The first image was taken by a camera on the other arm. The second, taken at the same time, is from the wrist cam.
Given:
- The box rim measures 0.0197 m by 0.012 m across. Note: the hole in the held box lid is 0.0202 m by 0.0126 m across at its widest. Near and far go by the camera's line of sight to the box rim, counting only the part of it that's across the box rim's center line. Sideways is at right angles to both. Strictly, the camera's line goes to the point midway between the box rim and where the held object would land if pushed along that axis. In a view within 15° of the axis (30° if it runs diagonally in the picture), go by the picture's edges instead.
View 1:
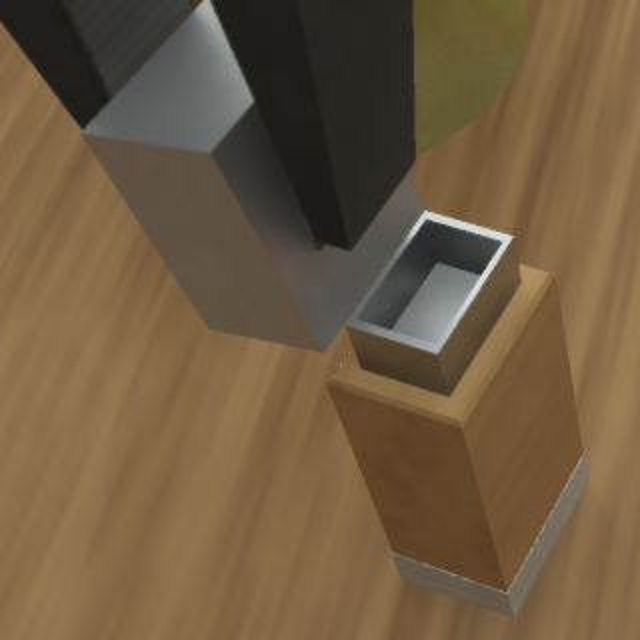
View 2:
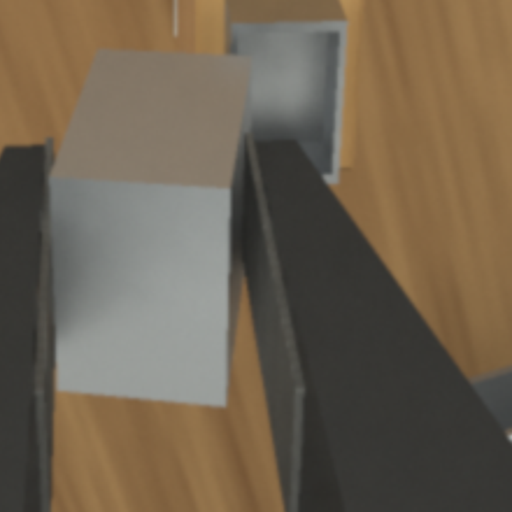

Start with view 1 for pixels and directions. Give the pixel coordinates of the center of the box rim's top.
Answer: x=431, y=279
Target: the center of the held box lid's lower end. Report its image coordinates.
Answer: x=320, y=269
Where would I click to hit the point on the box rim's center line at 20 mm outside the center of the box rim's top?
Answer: x=396, y=149
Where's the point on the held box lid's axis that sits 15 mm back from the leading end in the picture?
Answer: x=266, y=168
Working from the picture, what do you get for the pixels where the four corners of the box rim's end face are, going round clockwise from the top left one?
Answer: x=425, y=210, x=513, y=236, x=437, y=354, x=345, y=324
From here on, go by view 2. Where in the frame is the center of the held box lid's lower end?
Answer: x=174, y=151
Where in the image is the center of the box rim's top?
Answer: x=286, y=105
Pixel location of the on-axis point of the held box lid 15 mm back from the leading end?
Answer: x=157, y=222
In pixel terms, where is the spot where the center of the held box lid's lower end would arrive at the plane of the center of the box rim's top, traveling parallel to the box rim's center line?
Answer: x=173, y=144
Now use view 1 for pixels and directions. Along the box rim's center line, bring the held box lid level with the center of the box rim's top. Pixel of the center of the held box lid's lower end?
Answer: x=323, y=278
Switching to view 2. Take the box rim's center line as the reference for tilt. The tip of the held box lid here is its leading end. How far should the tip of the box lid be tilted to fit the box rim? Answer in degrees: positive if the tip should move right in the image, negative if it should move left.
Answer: -9°
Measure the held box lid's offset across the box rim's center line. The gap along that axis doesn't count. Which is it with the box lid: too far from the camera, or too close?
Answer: Too far from the camera, 2 mm.
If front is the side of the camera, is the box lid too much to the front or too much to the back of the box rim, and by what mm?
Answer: Too much to the back, 2 mm.
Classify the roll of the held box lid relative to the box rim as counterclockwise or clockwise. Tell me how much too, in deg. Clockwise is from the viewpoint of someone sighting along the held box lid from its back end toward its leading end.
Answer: 0°
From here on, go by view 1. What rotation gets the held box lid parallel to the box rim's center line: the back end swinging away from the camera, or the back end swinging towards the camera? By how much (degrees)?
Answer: 7° towards
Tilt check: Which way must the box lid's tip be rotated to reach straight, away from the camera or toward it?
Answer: The tip must be rotated 7° away from the camera.
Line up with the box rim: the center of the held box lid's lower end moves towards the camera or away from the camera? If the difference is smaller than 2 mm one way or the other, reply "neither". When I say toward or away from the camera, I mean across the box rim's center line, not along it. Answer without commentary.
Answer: Towards
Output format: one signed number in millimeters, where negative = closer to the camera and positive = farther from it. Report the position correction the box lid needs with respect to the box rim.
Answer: -5
